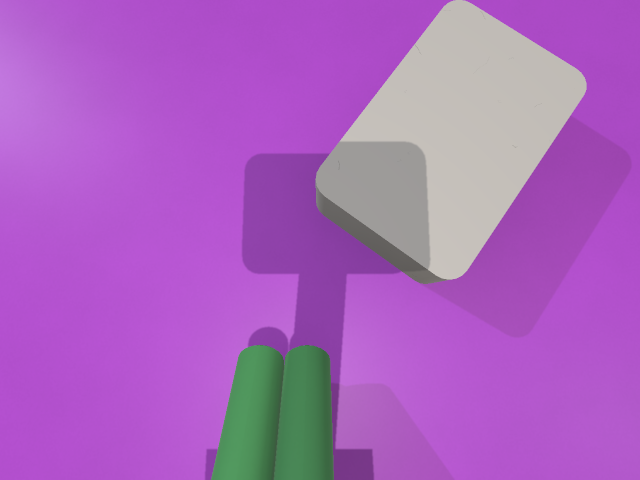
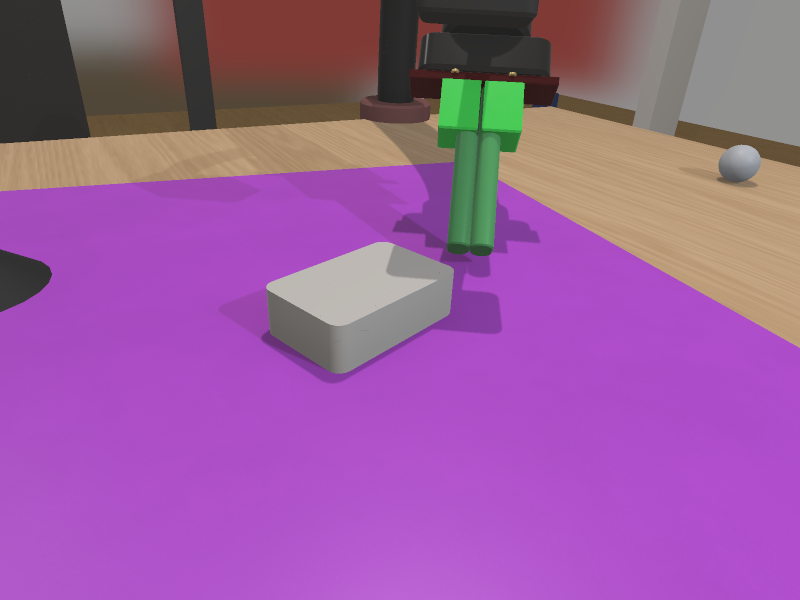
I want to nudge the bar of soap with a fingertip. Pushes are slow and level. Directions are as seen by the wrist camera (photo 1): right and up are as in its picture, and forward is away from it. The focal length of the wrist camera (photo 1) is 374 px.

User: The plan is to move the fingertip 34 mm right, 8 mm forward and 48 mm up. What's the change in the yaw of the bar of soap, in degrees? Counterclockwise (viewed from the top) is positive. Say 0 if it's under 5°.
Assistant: 0

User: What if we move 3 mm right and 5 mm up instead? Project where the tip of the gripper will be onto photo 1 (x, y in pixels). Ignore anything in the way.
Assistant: (297, 347)
